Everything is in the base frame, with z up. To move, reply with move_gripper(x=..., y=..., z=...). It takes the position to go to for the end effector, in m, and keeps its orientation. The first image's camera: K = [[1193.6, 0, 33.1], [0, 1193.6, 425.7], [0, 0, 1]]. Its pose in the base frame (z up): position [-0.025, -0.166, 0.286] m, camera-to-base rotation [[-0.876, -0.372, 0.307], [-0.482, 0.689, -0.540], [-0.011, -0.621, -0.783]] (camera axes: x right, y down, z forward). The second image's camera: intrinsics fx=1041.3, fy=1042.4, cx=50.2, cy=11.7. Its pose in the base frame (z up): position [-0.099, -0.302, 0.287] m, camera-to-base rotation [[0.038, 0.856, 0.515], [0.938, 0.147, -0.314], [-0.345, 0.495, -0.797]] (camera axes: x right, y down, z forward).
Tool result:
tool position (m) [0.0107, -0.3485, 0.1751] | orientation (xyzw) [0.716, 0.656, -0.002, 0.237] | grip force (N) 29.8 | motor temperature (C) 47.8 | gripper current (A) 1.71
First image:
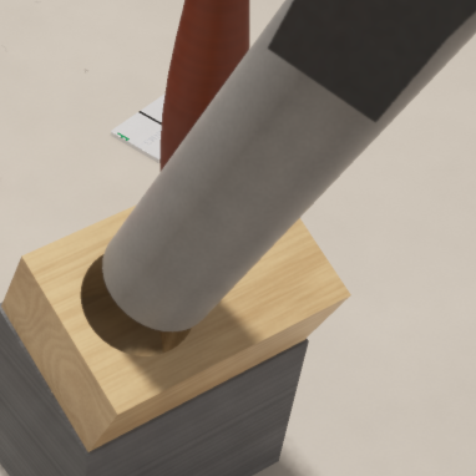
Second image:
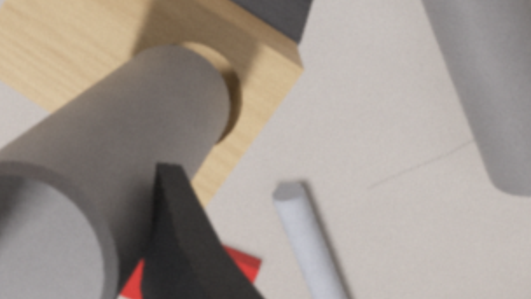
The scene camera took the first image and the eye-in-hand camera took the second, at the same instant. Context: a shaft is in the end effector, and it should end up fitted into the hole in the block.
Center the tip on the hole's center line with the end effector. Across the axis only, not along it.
move_gripper(x=0.0116, y=-0.3457, z=0.1749)
